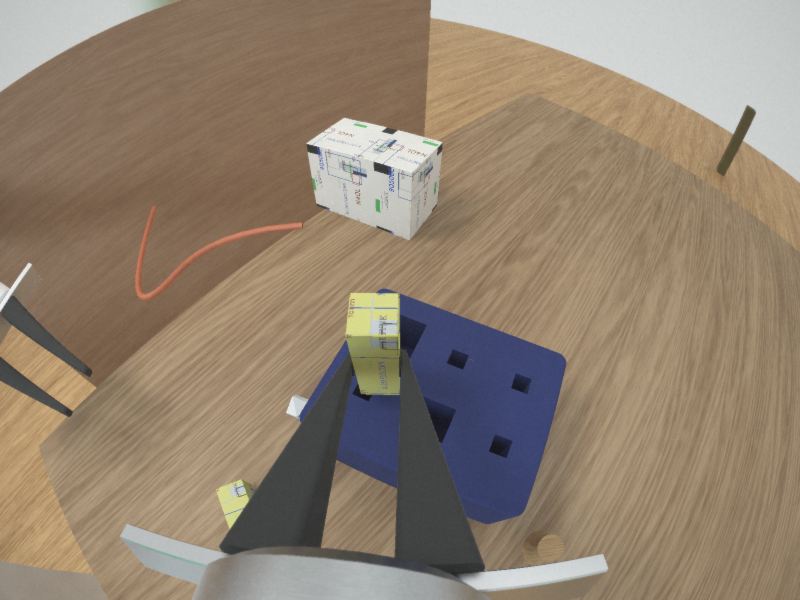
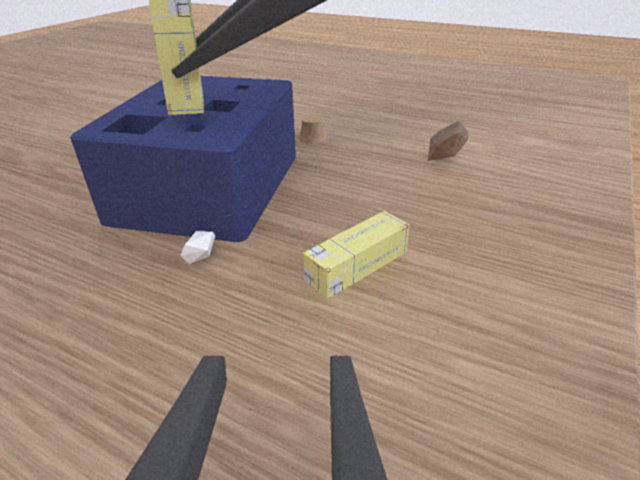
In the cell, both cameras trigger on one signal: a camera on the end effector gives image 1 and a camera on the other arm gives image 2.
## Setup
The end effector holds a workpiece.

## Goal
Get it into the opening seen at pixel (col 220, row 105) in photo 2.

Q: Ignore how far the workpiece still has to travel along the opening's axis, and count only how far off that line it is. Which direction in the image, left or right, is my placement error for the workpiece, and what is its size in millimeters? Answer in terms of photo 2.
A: Left, 22 mm
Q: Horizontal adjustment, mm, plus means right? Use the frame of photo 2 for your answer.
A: 22 mm
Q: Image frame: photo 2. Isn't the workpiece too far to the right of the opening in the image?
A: No
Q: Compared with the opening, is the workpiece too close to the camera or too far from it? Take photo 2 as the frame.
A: Too close
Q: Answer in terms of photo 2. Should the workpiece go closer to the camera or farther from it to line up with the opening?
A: Farther
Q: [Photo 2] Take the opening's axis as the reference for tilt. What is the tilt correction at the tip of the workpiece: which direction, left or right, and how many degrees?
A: Right, 2°
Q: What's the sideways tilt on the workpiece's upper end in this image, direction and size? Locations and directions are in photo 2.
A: Right, 2°
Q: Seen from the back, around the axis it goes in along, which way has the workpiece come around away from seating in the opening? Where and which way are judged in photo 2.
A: Counterclockwise
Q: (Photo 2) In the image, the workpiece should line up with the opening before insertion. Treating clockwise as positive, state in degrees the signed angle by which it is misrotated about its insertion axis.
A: -24°
